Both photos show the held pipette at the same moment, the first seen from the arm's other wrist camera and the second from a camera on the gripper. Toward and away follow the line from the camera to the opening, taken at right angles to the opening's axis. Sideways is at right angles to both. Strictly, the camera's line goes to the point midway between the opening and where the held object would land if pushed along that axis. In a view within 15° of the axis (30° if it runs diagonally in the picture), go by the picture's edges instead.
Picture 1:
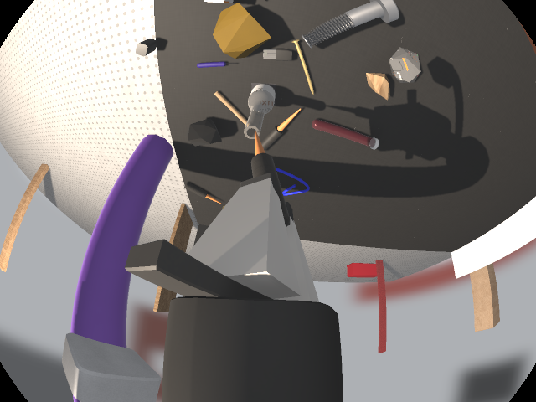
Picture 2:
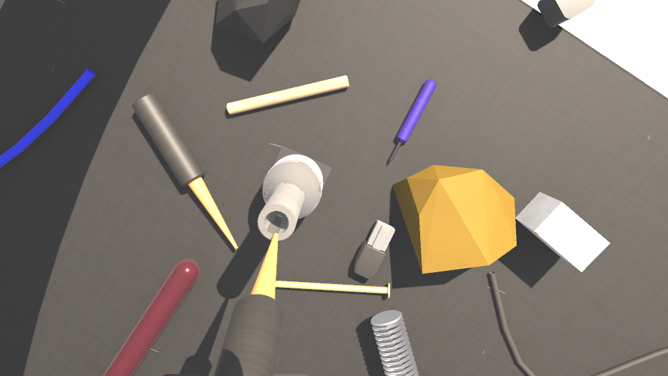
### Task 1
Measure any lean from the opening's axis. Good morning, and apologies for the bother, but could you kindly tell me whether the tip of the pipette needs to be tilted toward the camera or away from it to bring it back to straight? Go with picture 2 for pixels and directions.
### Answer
Away

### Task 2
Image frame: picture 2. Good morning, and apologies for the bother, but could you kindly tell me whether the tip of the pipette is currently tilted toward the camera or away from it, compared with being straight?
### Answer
Toward

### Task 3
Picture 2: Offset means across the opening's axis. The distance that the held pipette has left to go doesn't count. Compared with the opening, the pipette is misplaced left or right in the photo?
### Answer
Right

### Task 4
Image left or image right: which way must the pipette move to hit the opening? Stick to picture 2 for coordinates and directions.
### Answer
Image left

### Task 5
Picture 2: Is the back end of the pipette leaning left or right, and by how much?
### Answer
Right, 6°

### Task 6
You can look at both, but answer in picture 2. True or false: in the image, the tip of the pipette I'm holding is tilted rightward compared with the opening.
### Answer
False

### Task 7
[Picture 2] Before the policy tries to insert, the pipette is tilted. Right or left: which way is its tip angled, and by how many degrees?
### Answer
Left, 6 degrees

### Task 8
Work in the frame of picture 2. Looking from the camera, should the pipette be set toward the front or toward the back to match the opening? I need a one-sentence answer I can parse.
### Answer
It should be set toward the front.

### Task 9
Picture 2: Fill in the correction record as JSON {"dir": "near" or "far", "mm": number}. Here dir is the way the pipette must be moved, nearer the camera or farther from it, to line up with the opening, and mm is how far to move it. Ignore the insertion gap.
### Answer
{"dir": "near", "mm": 4}

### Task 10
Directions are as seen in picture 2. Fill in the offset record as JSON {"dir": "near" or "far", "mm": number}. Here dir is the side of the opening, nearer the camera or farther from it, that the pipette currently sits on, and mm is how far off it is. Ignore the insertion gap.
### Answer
{"dir": "far", "mm": 4}
